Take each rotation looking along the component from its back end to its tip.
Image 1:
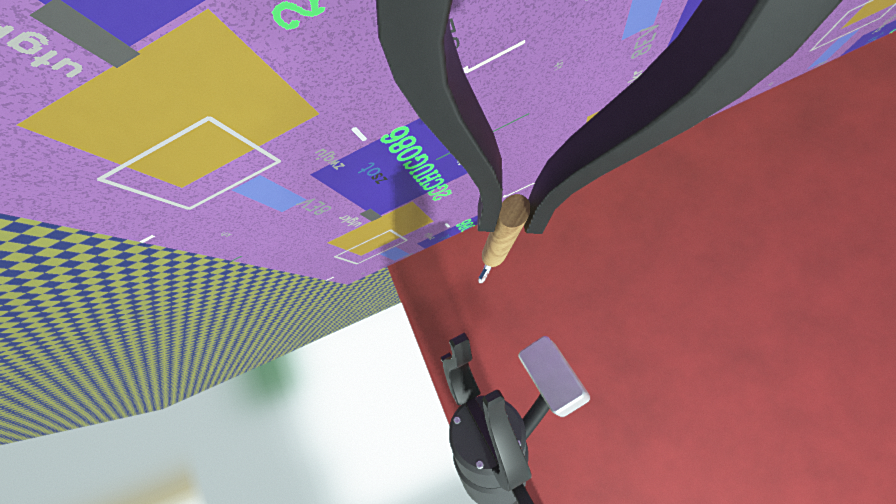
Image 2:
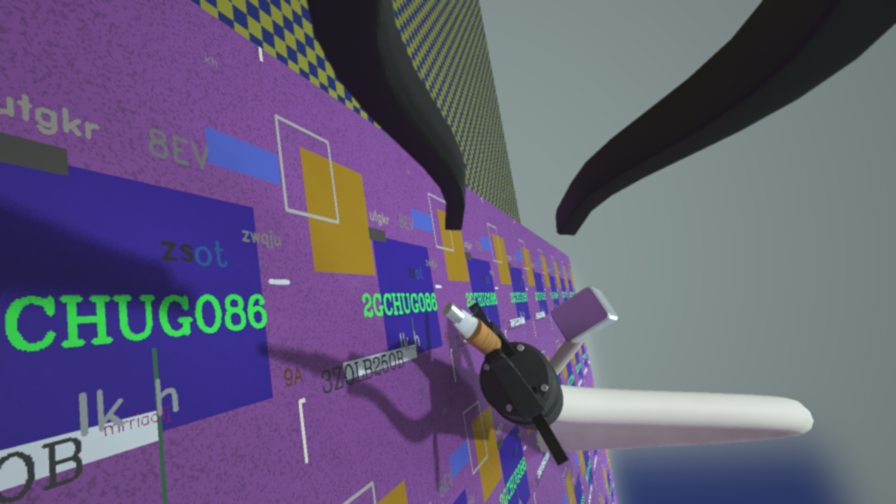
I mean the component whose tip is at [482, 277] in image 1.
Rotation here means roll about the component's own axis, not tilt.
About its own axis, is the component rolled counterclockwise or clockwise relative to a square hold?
Clockwise
